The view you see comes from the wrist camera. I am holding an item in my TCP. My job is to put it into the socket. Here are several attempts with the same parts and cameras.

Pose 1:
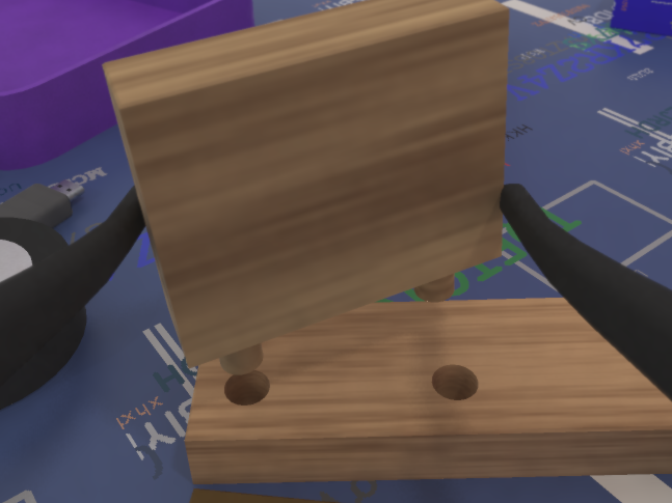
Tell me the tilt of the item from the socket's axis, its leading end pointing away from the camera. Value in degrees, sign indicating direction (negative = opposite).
0
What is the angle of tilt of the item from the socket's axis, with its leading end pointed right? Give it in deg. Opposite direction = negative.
3
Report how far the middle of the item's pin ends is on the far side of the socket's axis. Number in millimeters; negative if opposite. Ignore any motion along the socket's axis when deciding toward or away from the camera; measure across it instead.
5.1

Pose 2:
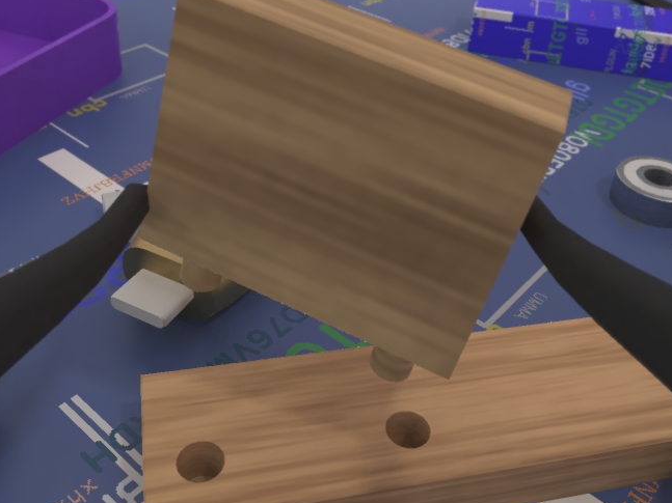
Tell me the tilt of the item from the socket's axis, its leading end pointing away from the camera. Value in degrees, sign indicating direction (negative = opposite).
0
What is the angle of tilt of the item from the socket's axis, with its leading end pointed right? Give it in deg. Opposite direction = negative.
-11
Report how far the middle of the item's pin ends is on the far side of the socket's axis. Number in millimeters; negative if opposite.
11.8
